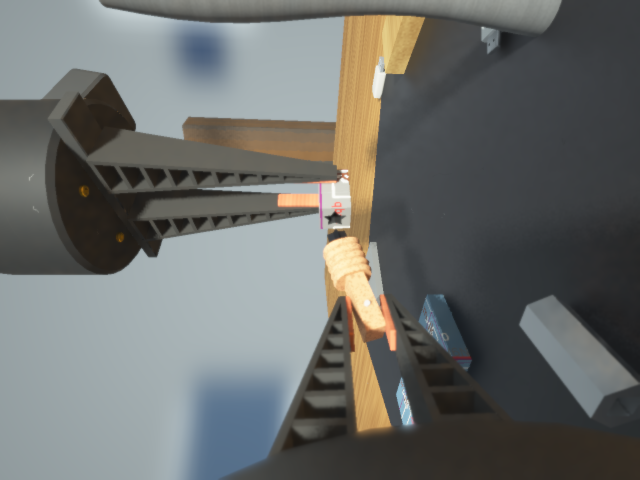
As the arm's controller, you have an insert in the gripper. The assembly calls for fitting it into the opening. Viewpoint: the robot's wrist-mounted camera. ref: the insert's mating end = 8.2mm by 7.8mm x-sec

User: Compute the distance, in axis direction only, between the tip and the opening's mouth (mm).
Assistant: 11.7

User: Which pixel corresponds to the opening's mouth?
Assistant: (334, 218)

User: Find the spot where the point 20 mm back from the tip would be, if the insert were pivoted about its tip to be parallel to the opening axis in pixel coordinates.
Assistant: (337, 274)

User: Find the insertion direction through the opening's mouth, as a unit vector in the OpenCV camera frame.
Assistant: [-0.02, -0.82, 0.57]

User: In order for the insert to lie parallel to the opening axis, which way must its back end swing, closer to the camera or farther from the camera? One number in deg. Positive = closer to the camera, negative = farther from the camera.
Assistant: +1

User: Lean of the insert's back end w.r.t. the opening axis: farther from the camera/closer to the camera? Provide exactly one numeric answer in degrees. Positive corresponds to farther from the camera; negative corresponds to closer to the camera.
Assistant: +1

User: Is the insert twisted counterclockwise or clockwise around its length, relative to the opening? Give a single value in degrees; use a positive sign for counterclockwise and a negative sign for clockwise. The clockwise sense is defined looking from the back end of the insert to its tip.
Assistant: -1

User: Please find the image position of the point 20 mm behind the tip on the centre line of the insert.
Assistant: (350, 272)

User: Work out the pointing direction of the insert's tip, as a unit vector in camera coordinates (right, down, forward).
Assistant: [-0.28, -0.79, 0.55]

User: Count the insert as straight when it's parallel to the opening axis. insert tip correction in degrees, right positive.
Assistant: 15

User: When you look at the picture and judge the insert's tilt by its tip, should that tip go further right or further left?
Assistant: The tip should go further right.

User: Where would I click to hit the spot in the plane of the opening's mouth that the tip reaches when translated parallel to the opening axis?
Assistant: (334, 213)

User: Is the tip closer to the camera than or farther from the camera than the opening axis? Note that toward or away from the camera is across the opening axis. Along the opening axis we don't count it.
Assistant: Closer

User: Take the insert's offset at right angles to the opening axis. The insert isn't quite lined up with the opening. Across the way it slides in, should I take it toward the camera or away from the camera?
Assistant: away
